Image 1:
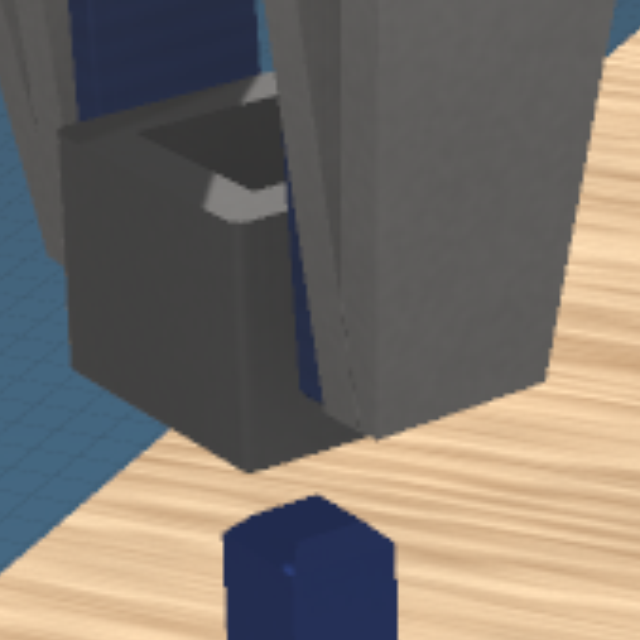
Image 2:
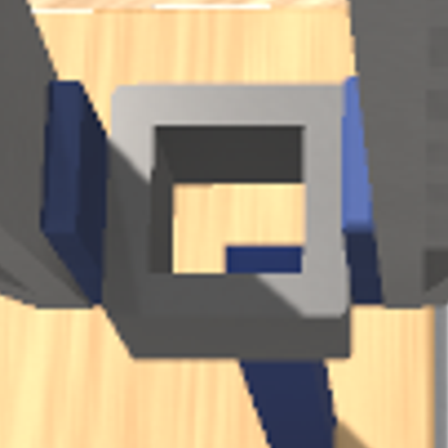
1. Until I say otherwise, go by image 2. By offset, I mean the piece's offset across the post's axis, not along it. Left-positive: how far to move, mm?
-1 mm
